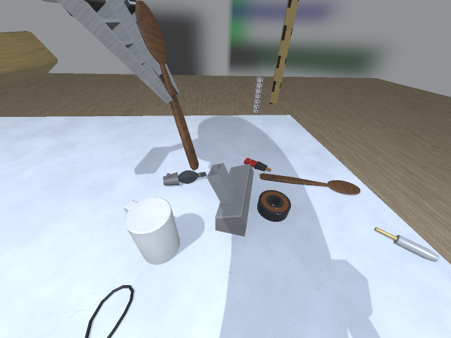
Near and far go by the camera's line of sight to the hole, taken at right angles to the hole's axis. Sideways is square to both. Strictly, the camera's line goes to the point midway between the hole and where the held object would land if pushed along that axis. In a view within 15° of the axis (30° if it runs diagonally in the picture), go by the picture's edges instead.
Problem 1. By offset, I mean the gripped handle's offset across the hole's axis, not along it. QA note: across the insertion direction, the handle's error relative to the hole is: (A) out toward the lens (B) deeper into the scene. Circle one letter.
B

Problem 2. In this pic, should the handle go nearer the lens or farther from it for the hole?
Nearer

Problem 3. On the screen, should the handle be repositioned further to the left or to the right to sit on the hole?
It should be repositioned further to the right.

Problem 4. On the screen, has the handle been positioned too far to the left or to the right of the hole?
It has been positioned too far to the left.

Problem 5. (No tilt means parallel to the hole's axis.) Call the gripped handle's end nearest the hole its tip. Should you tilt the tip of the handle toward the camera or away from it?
away

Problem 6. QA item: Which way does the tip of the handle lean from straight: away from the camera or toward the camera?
The tip leans 10.5° toward the camera.

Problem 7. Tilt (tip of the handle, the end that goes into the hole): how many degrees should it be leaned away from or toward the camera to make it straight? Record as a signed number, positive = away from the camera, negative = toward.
10.5°

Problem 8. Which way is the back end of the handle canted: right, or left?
It's canted right.

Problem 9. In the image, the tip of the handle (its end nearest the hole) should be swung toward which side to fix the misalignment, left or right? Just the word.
right

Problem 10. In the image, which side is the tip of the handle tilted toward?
Left
